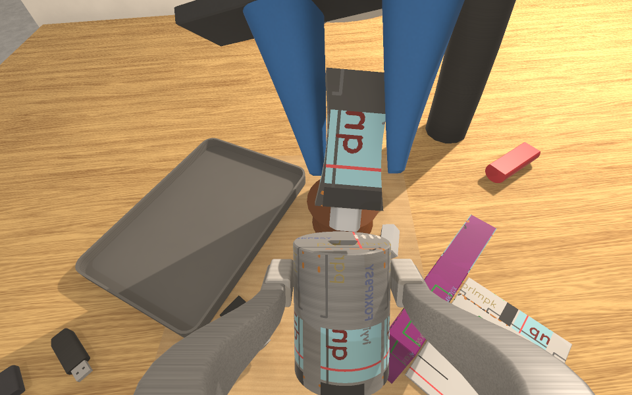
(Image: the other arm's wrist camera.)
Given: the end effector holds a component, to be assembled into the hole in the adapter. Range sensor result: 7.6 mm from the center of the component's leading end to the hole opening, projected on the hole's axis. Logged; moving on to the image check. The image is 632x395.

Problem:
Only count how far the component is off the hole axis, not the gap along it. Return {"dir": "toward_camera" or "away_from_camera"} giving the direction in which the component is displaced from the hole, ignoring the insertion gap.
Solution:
{"dir": "toward_camera"}

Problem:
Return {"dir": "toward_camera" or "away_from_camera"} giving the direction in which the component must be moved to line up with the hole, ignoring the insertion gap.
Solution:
{"dir": "away_from_camera"}

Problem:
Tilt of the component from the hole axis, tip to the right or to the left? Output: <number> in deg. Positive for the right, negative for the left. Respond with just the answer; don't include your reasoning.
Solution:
-5

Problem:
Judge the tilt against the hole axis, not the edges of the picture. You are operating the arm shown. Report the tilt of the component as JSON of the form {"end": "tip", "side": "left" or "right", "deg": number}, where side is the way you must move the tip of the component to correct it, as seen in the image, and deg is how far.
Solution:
{"end": "tip", "side": "right", "deg": 5}

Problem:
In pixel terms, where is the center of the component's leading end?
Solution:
[345, 229]

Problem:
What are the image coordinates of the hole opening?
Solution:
[343, 242]

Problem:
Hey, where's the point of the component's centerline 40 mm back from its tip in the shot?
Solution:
[357, 100]

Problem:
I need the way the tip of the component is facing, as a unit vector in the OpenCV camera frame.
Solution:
[-0.08, 0.99, 0.09]

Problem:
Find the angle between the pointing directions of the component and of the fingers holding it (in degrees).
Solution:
7°

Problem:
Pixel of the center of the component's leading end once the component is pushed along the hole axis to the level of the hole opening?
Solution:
[345, 252]

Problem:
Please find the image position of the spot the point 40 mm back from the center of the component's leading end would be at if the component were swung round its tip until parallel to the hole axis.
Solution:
[345, 99]
